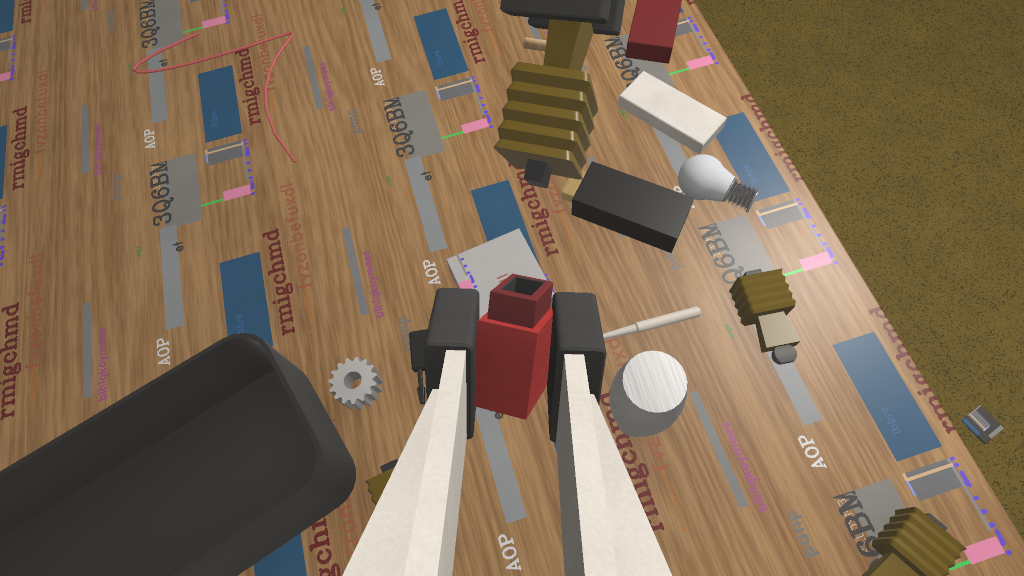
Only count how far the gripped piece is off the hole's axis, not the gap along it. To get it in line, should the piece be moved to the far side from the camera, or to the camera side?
To the camera side, 44 mm.
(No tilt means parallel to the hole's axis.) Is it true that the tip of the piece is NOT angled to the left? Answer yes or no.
no
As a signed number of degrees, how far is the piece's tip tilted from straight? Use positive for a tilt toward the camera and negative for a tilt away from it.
+16°
